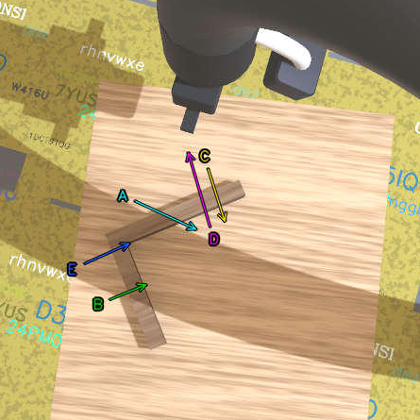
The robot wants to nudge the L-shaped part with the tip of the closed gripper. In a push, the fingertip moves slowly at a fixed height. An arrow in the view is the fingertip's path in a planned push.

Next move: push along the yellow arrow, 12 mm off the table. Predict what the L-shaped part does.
It slides, and turns clockwise by about 20° (seen from above).
